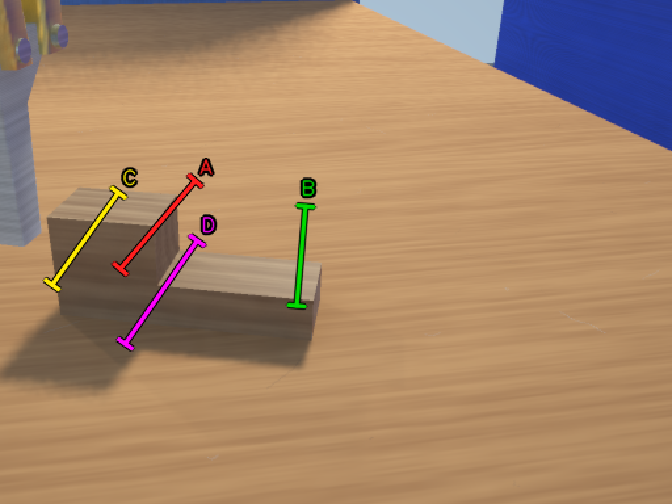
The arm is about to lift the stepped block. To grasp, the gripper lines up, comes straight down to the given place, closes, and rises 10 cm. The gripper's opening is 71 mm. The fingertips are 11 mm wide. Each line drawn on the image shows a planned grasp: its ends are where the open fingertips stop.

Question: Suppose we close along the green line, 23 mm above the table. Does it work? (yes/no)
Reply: no
